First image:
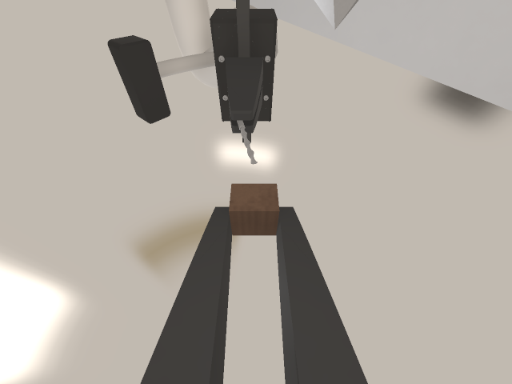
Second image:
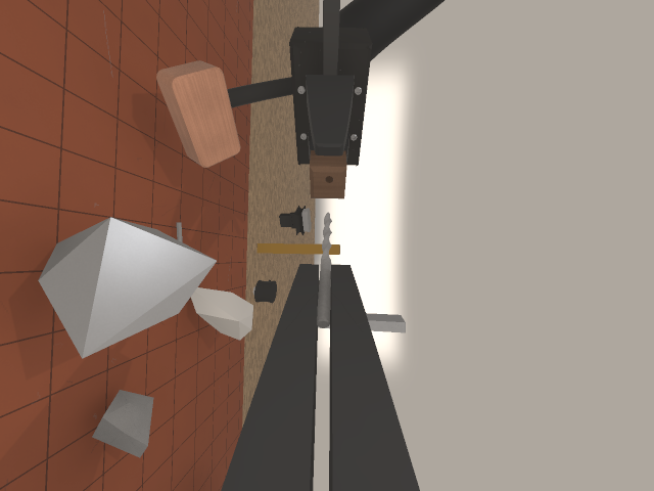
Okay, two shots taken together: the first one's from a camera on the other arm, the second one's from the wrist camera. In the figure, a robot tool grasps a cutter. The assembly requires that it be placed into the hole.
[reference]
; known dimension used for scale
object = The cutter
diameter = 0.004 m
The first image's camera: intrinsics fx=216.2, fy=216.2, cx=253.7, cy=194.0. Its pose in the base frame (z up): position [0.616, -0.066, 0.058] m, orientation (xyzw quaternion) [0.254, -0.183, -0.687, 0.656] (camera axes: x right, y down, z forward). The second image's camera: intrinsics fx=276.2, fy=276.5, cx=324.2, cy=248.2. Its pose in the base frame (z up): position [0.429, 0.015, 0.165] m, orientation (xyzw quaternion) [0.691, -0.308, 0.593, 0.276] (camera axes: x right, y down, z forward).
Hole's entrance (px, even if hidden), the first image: (246, 195)
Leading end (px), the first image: (254, 162)
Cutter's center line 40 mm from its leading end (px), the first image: (241, 125)
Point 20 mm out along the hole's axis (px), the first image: (247, 168)
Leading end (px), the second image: (328, 215)
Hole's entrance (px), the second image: (329, 179)
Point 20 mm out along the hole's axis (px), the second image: (329, 203)
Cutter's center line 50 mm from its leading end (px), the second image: (324, 288)
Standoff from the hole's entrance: 24.3 mm
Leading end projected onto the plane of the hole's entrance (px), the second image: (328, 185)
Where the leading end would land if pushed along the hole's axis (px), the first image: (254, 194)

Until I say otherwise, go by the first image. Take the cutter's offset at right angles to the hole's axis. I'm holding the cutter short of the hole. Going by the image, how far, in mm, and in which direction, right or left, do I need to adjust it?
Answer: 3.9 mm, left

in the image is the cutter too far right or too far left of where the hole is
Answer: too far right

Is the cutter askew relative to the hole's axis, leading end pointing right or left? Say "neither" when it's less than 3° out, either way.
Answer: Right

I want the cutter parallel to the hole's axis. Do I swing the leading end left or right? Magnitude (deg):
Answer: Left, 13°

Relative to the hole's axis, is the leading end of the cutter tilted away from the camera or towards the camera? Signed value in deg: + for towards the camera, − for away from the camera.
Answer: -1

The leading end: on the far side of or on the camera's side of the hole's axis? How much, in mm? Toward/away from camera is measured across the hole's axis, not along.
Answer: Camera's side, 0.5 mm
